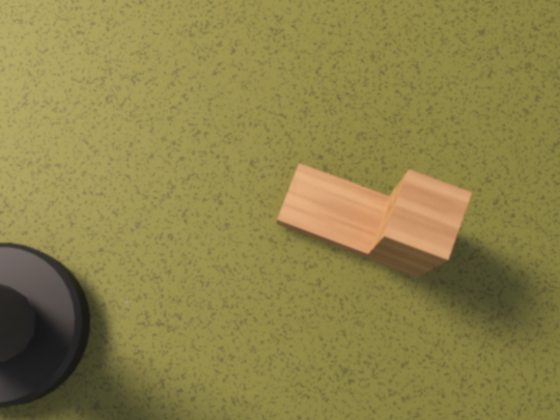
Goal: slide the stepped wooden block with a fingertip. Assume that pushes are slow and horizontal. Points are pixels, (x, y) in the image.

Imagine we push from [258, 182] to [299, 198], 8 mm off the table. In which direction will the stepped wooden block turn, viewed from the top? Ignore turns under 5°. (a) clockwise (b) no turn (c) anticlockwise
b
